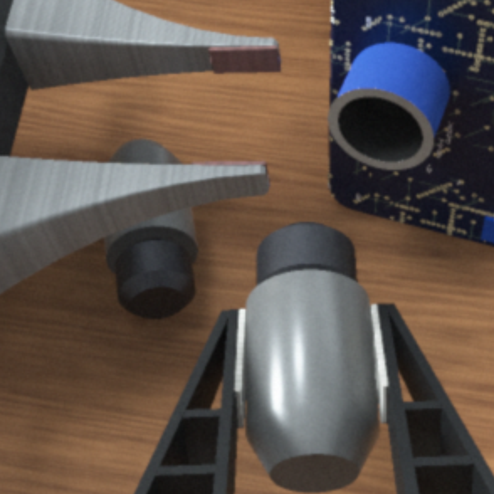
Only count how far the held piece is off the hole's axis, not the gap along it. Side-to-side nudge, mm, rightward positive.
4.6 mm
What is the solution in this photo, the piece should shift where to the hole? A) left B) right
B
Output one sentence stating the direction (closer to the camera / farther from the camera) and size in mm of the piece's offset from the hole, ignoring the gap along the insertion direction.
The piece is 7.2 mm closer to the camera.
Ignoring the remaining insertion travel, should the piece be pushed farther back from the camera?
Yes.
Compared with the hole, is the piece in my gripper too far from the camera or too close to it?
It's too close to the camera.
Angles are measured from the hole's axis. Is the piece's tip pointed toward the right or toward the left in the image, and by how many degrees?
Toward the left, 21°
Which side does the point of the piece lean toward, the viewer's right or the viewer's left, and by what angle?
The viewer's left, 21°
